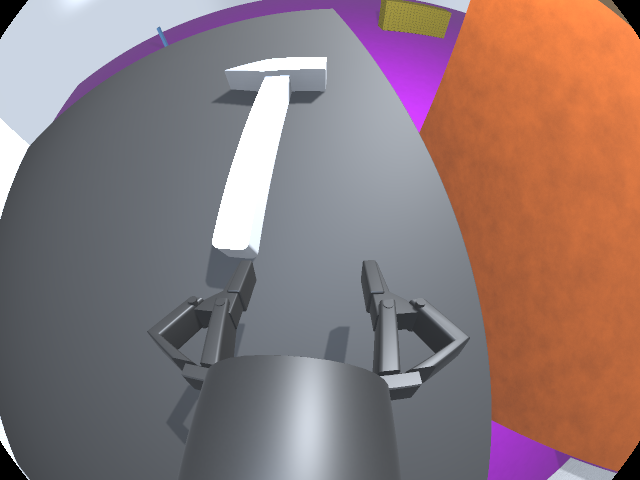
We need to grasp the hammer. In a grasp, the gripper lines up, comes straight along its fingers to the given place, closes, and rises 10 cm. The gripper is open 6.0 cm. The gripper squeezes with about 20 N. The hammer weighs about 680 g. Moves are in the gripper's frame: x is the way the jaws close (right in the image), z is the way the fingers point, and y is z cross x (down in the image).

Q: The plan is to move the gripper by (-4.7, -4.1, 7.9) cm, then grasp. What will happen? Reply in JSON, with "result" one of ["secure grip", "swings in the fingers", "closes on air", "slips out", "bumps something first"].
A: {"result": "swings in the fingers"}

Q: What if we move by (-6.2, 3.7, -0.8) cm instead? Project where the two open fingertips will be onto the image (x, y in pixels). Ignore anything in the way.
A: (183, 315) and (260, 323)

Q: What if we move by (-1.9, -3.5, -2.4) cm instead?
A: (187, 240) and (328, 239)

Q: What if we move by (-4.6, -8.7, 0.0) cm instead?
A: (148, 126) and (259, 102)

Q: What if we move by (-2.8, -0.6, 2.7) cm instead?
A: (224, 238) and (313, 237)

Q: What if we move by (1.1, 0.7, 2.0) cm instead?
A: (280, 260) and (373, 259)

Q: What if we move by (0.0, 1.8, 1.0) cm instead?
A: (263, 283) and (357, 283)

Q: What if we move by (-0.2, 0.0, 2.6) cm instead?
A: (262, 245) and (354, 245)
